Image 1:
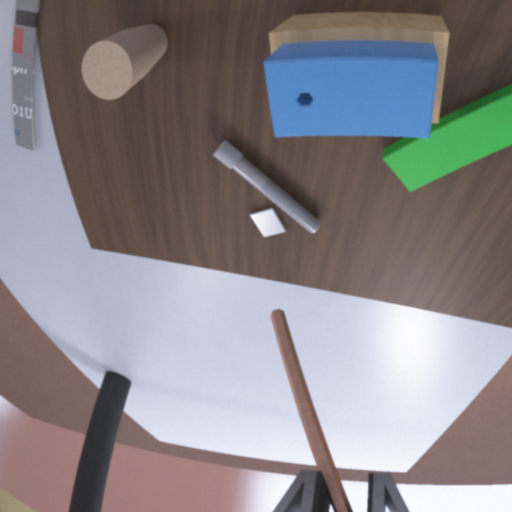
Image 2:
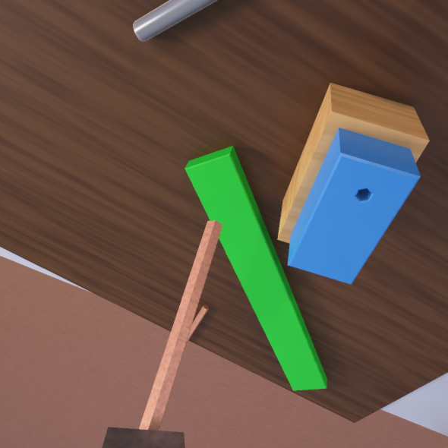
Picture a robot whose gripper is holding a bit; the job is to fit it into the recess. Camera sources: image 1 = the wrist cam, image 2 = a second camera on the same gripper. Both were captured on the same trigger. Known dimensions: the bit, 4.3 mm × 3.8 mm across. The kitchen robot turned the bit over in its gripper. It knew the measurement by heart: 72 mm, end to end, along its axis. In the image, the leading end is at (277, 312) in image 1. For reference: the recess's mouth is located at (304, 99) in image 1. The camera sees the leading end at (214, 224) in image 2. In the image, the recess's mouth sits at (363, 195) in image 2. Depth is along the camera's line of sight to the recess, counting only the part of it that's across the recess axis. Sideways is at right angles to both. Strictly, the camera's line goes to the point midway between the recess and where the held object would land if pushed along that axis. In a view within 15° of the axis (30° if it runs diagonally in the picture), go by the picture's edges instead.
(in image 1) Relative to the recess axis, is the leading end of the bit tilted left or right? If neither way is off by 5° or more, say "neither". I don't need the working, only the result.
left
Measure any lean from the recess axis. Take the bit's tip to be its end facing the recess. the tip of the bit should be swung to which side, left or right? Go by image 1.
right
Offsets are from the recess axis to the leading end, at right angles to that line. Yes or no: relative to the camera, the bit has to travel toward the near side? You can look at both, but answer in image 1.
Yes
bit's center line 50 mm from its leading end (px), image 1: (329, 475)
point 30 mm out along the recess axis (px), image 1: (279, 147)
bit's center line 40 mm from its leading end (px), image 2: (164, 383)
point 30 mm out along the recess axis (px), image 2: (371, 248)
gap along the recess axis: 47 mm
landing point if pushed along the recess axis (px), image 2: (242, 145)
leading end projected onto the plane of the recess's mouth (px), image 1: (304, 209)
